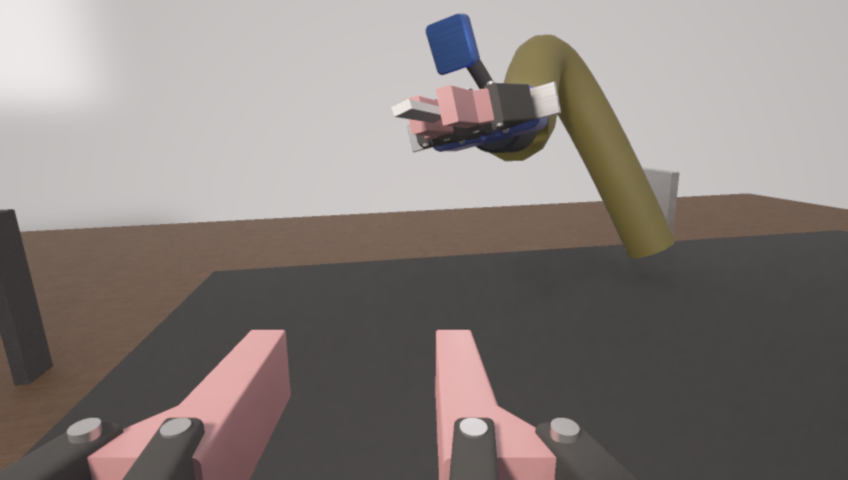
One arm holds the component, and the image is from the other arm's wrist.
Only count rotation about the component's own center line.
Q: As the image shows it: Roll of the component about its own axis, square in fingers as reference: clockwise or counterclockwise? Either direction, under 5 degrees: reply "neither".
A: Counterclockwise
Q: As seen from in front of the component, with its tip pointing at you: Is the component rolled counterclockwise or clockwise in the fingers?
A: Counterclockwise
